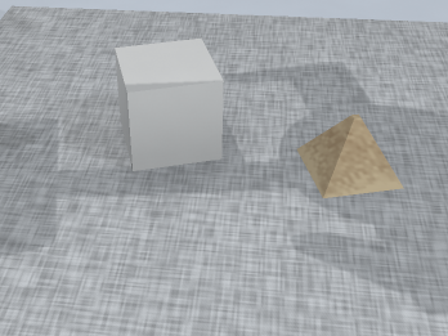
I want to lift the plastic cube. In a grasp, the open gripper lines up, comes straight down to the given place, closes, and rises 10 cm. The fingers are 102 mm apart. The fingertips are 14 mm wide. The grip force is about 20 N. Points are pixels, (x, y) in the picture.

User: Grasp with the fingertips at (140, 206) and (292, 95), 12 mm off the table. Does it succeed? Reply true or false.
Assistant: false
